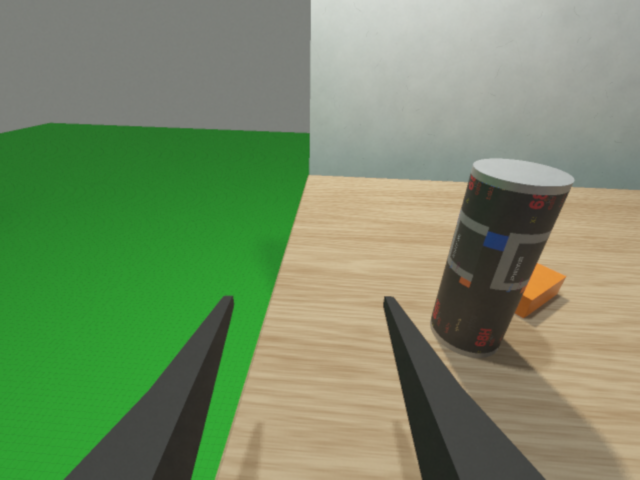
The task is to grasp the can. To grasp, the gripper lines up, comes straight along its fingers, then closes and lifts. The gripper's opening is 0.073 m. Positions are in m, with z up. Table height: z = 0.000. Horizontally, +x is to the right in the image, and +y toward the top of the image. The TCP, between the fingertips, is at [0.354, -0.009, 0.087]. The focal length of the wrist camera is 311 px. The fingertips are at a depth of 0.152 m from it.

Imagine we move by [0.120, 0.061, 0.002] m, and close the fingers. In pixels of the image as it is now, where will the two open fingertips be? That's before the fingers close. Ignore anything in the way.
[438, 239] and [547, 240]

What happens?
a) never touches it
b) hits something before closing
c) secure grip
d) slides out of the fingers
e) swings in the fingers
c

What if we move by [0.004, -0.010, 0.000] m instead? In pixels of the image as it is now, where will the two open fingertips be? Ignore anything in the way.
[237, 313] and [395, 314]

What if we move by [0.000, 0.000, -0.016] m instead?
[237, 323] and [379, 324]

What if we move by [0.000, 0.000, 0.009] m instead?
[231, 284] and [385, 285]

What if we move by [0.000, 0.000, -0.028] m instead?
[239, 340] and [376, 340]

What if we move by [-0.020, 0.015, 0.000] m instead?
[202, 280] and [341, 280]

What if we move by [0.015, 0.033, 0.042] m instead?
[269, 193] and [411, 195]

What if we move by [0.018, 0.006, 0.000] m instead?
[273, 291] and [417, 292]

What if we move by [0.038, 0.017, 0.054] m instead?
[315, 182] and [475, 185]
